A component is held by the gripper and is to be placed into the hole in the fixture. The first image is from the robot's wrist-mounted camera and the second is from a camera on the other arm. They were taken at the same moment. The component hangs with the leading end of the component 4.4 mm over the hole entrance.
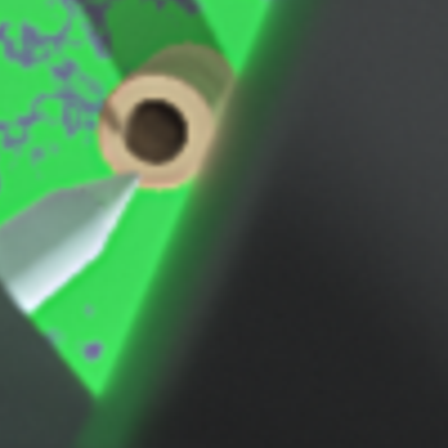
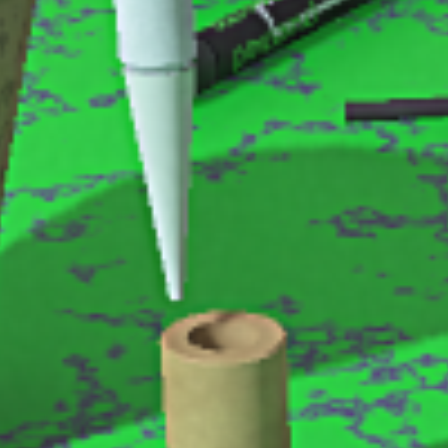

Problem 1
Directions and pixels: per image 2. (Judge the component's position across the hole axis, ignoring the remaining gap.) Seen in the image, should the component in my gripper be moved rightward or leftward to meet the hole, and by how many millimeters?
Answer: Rightward, 5 mm
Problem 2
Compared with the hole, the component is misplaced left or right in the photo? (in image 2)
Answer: Left
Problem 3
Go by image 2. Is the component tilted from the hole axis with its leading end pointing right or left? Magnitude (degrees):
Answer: Right, 1°
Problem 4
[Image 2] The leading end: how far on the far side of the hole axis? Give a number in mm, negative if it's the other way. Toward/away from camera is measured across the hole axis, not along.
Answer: +1
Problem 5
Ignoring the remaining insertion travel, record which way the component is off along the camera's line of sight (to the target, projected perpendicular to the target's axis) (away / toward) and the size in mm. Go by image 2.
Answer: Away, 1 mm
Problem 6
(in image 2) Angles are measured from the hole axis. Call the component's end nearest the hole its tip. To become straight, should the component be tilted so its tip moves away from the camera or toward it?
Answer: It should be tilted so its tip moves away from the camera.
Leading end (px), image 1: [134, 176]
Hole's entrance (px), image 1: [154, 131]
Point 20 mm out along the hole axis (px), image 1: [126, 160]
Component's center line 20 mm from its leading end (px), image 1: [88, 211]
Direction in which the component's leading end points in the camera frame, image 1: [0.36, -0.11, 0.93]
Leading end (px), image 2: [177, 297]
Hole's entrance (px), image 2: [223, 335]
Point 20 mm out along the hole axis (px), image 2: [215, 170]
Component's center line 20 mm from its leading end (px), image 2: [163, 125]
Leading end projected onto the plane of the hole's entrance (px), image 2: [179, 333]
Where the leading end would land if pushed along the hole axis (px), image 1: [140, 170]
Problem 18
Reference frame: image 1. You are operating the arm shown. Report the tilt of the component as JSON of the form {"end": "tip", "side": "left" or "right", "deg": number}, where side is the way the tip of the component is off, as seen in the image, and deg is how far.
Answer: {"end": "tip", "side": "right", "deg": 5}
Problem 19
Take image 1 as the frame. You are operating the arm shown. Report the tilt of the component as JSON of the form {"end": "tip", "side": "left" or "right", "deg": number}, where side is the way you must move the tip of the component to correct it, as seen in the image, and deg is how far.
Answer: {"end": "tip", "side": "left", "deg": 5}
